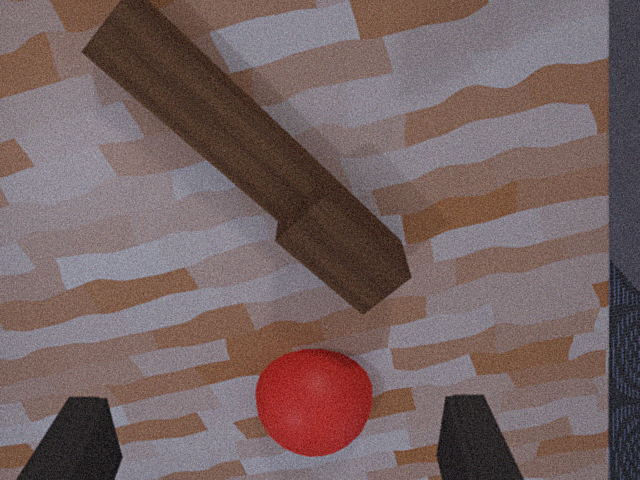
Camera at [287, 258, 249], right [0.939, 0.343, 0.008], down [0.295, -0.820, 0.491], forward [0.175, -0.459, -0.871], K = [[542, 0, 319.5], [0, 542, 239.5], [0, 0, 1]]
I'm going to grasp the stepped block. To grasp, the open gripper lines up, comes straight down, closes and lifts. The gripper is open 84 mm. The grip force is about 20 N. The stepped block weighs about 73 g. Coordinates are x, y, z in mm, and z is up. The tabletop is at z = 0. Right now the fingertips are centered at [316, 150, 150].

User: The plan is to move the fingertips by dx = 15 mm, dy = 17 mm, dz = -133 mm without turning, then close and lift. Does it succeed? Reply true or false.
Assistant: false
